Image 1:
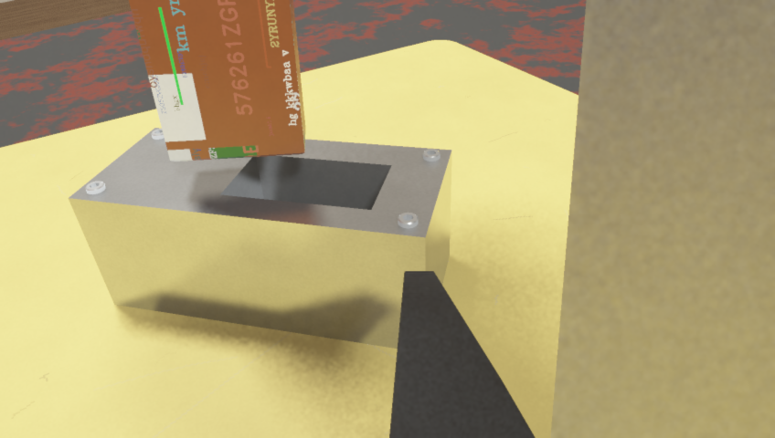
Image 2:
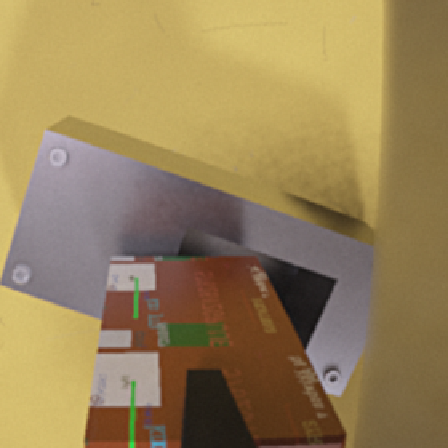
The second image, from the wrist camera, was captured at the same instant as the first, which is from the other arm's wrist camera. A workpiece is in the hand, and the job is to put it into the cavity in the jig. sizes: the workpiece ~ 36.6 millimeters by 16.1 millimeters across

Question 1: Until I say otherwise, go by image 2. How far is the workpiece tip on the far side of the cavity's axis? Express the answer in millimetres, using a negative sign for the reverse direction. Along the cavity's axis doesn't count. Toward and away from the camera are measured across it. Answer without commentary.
-9.2

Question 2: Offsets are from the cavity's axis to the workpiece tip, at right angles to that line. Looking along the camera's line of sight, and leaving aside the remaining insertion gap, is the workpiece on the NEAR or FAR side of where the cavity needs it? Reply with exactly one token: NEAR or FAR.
NEAR

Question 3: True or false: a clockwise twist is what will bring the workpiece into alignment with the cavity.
True

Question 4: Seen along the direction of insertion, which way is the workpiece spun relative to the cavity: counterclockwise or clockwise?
It's spun counterclockwise.

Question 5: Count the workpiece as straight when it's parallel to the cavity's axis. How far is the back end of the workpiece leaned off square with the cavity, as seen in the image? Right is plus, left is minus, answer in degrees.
2°

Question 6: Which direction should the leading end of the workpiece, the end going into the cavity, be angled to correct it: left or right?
right

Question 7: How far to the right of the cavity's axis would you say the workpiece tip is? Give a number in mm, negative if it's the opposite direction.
-16.4

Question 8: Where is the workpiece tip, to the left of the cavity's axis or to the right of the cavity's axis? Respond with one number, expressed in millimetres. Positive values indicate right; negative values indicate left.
-16.4
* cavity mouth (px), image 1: (308, 179)
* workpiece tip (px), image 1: (241, 145)
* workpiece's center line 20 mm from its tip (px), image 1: (230, 79)
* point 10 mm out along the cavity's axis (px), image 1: (303, 149)
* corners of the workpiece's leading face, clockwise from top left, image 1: (184, 137), (302, 131), (302, 154), (174, 161)
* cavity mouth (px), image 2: (248, 293)
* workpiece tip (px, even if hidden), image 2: (183, 285)
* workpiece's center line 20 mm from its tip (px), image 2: (188, 314)
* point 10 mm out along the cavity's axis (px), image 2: (252, 306)
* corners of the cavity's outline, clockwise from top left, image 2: (187, 226), (337, 279), (304, 354), (157, 306)
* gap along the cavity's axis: 10.0 mm
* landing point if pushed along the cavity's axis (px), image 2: (183, 273)
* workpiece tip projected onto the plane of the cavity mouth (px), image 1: (247, 175)
